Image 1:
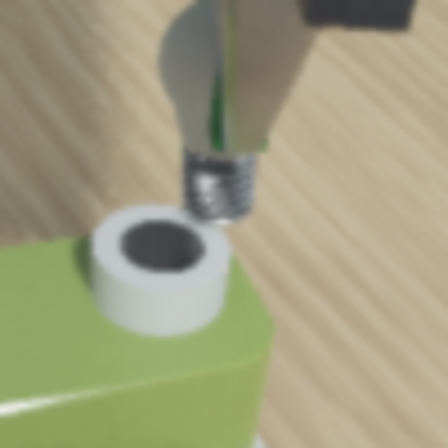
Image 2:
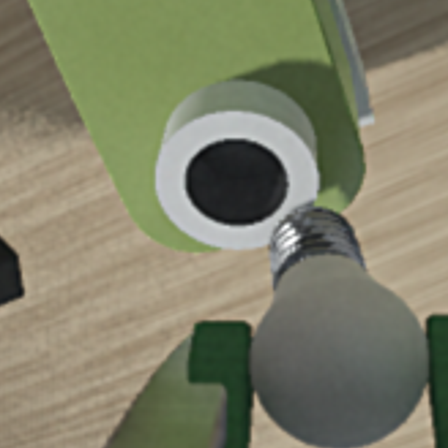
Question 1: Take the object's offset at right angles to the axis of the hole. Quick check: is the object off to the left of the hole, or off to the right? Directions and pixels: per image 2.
It's off to the right.
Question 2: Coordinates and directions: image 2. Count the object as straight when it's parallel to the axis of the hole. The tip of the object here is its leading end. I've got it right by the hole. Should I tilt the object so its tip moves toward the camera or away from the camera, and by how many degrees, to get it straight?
Tip toward the camera, 3.5°
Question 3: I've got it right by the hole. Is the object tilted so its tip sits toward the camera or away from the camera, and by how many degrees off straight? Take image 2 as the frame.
Tip away from the camera, 3.5°
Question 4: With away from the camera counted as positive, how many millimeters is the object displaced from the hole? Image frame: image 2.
9 mm
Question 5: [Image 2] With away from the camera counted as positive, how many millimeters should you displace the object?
-9 mm
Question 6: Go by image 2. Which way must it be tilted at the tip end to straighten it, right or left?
right
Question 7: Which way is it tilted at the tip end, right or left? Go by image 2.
left
